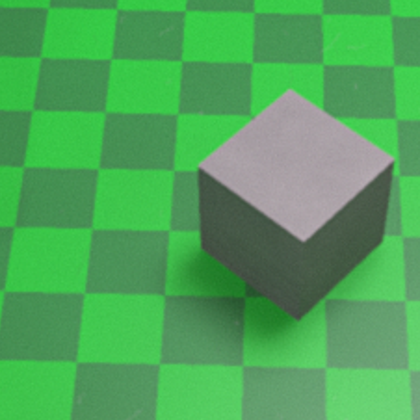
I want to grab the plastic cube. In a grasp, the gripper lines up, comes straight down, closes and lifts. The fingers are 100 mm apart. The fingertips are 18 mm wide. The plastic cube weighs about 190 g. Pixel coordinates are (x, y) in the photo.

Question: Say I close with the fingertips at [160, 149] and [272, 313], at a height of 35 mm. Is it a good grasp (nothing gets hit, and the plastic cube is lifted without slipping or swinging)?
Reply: No.
